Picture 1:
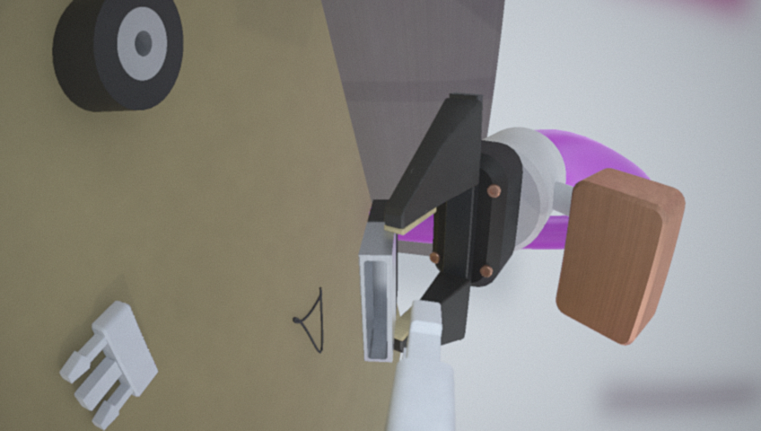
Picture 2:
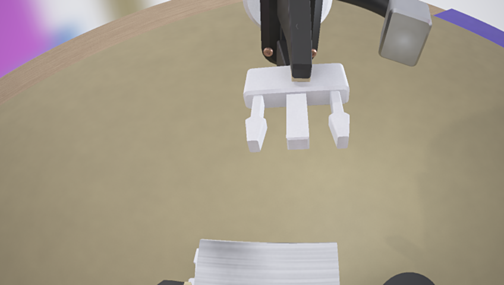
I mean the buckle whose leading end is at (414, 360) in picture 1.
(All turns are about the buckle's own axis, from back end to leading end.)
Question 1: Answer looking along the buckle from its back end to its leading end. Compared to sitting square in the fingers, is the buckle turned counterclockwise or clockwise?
Clockwise
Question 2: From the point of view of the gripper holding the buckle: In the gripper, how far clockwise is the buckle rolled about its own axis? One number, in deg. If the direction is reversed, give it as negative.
7
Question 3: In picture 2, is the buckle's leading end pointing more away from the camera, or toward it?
Toward
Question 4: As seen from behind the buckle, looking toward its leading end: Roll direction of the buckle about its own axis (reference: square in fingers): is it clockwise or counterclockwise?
Clockwise
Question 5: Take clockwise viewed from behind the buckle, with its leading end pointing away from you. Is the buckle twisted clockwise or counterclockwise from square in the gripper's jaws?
Clockwise
